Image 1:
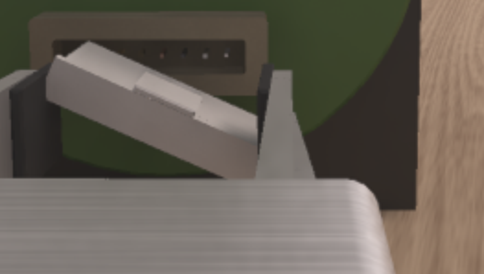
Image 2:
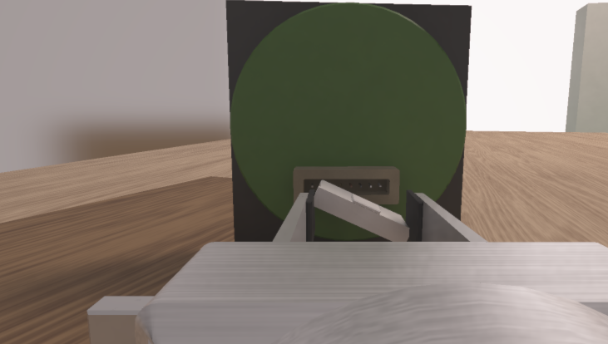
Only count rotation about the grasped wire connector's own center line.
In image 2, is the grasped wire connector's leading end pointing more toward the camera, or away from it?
Away
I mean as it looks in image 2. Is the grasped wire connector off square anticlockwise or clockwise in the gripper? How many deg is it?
Clockwise, 25°
